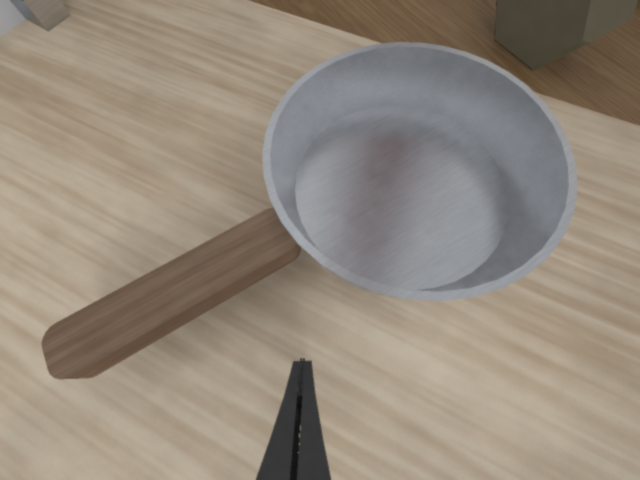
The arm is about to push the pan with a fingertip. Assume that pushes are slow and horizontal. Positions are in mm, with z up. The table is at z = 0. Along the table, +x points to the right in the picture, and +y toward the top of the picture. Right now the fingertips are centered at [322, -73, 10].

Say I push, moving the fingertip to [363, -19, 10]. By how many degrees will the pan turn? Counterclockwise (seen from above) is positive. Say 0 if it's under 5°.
10

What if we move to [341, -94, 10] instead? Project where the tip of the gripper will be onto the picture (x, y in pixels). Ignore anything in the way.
[352, 428]

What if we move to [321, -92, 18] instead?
[298, 424]

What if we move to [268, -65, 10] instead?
[178, 351]
